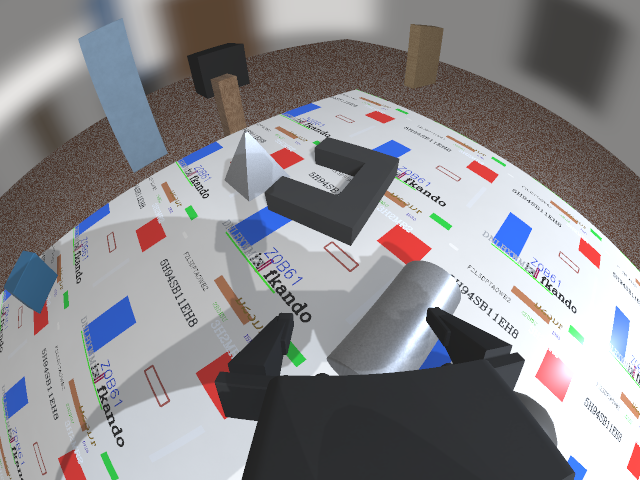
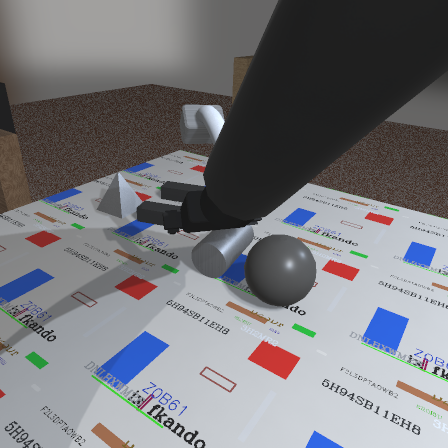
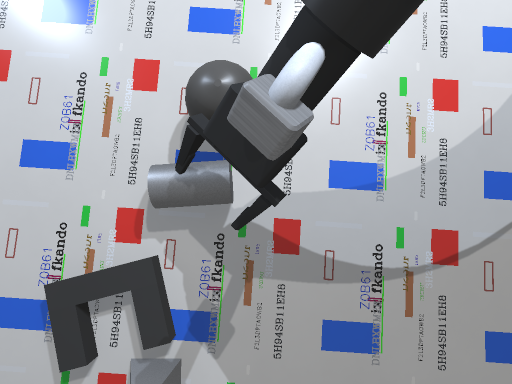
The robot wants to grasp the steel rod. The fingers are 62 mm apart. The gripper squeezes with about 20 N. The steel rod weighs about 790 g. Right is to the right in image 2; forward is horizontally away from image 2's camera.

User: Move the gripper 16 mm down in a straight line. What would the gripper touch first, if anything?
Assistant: The steel rod
